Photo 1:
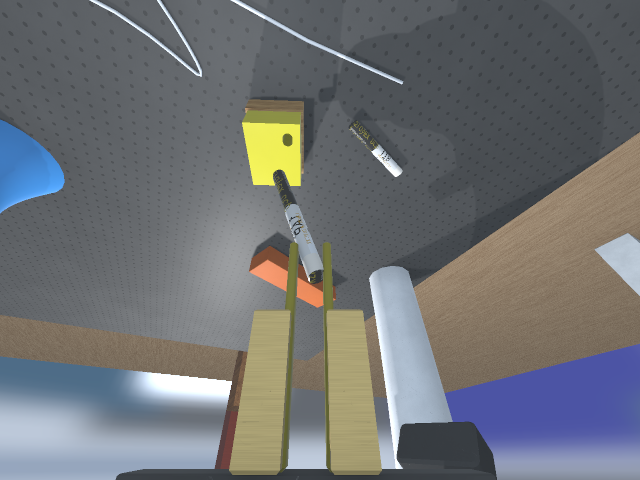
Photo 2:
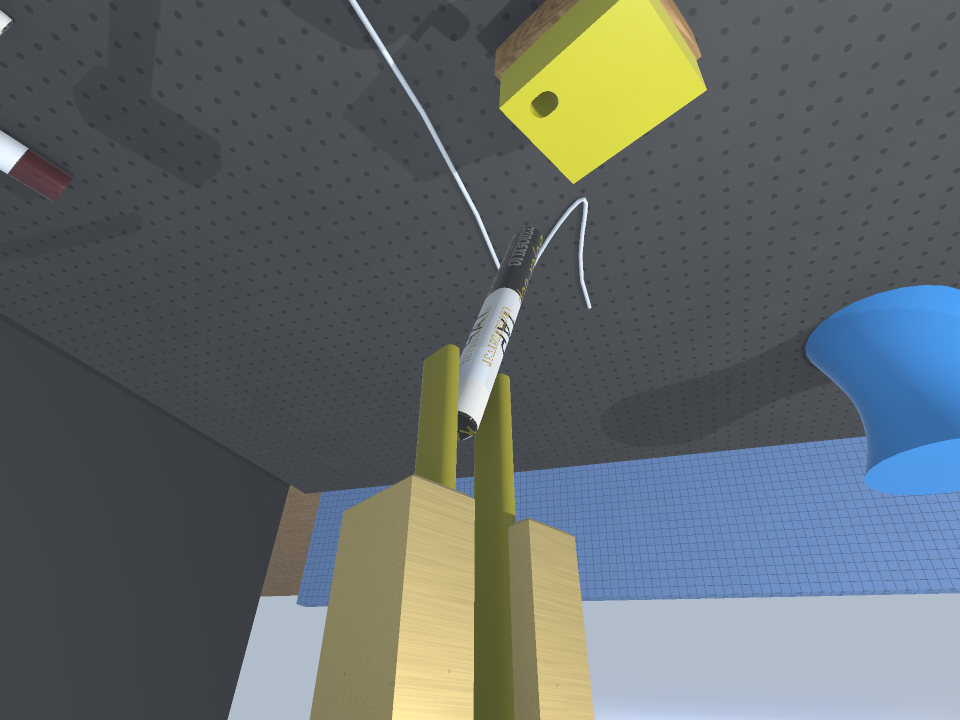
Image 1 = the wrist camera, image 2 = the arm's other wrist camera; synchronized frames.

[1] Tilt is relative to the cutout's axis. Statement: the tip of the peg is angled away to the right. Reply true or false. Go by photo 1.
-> false
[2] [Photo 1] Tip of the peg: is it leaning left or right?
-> Left.
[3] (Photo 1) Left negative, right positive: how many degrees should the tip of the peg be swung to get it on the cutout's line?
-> 18°
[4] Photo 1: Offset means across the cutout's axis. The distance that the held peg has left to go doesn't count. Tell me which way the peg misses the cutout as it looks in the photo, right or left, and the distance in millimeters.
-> Left, 1.9 millimeters
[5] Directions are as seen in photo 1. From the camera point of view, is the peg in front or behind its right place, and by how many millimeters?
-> In front, 8.9 mm
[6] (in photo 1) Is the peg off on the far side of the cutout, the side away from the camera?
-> No
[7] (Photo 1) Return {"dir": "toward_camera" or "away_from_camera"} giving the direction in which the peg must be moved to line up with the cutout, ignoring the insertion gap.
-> {"dir": "away_from_camera"}
